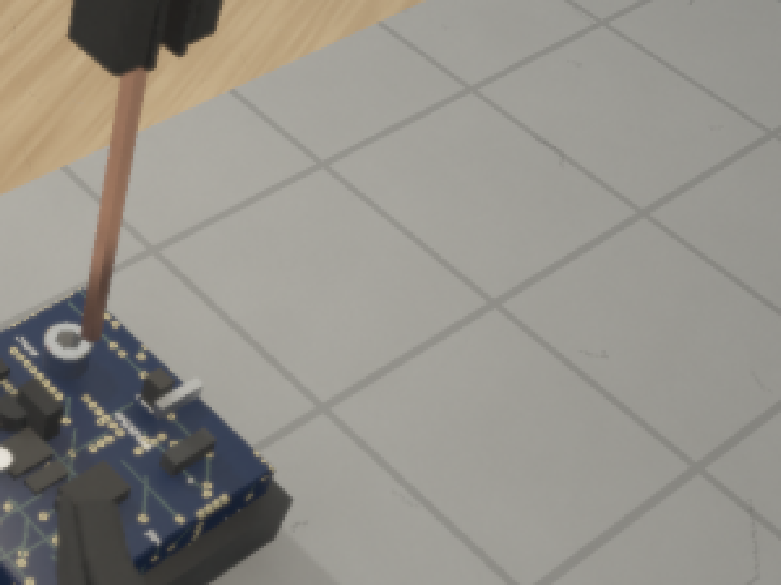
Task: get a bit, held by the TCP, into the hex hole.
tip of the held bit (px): (90, 335)
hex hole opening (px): (68, 339)
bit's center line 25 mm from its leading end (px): (107, 234)
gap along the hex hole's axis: 0.38 cm
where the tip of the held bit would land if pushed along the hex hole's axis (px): (87, 348)
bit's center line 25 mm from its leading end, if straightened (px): (110, 237)

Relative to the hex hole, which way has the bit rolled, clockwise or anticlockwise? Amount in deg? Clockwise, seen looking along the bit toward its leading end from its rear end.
Hard to tell from this view: probably between 4° clockwise and 30° anticlockwise. A closer look or another angle would help.

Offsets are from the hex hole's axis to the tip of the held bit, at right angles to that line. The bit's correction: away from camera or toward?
Away from the camera.

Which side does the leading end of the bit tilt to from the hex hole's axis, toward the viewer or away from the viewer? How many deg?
1° toward

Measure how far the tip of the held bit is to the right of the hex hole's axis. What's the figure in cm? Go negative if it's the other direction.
0.39
